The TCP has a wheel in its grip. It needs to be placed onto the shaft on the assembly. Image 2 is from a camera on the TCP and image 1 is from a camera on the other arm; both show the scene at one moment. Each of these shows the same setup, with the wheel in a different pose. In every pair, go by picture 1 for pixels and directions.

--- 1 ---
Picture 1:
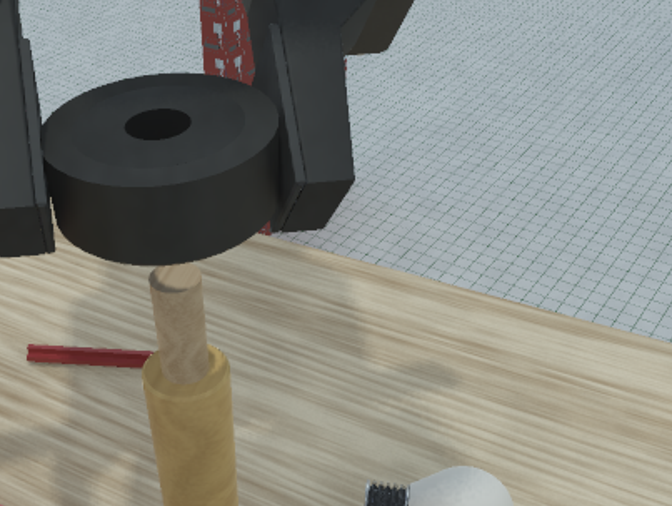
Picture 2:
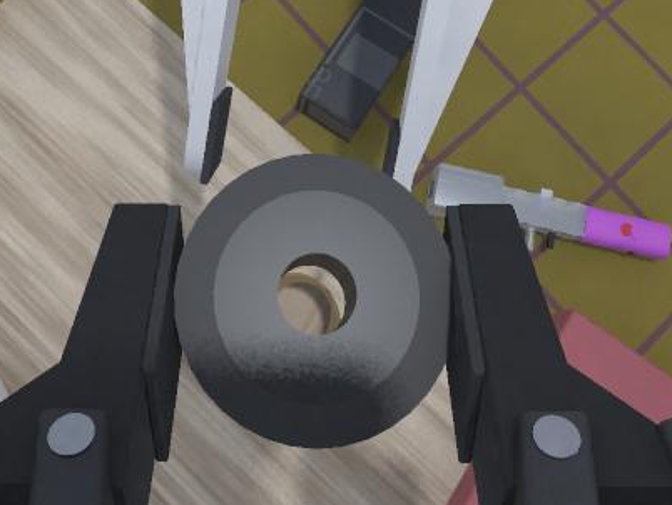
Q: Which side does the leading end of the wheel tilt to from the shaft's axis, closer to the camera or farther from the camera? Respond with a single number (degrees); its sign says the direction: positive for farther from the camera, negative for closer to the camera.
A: 0
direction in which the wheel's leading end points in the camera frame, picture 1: [0.08, 0.70, 0.71]
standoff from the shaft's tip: 14.0 mm

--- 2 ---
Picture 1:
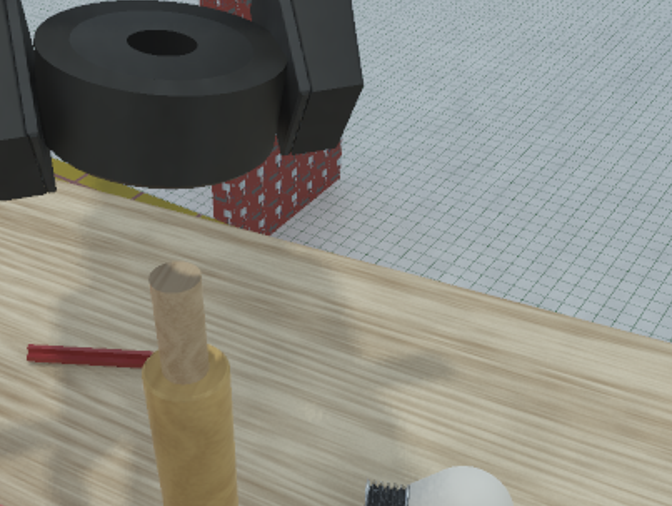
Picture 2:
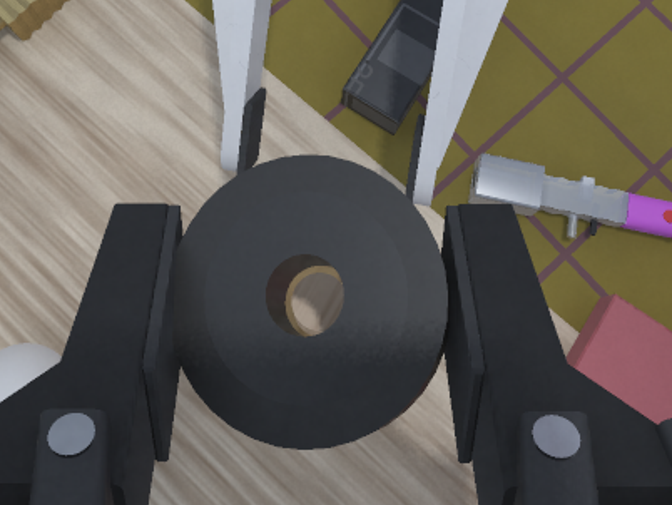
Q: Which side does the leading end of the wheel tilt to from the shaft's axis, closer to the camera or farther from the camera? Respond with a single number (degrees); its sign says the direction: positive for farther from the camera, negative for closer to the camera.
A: -1
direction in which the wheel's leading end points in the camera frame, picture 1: [-0.08, 0.72, 0.69]
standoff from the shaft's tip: 24.3 mm
